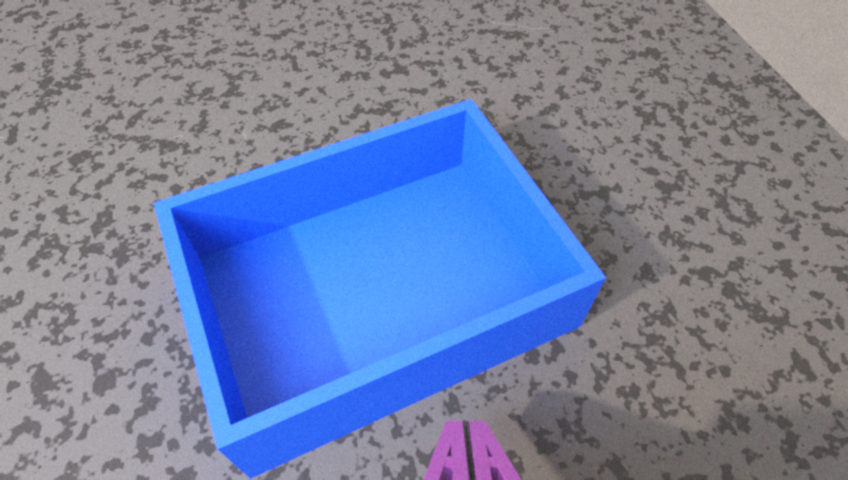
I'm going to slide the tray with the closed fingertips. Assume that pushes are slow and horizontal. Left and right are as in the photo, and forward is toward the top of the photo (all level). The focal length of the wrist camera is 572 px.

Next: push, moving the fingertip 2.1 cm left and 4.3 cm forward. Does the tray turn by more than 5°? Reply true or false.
false
